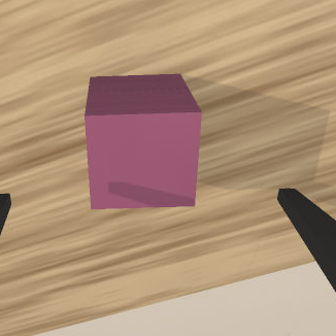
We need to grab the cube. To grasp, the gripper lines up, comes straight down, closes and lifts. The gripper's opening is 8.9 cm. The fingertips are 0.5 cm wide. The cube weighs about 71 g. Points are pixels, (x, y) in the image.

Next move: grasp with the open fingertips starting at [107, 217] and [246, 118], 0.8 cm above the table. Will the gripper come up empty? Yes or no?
Yes
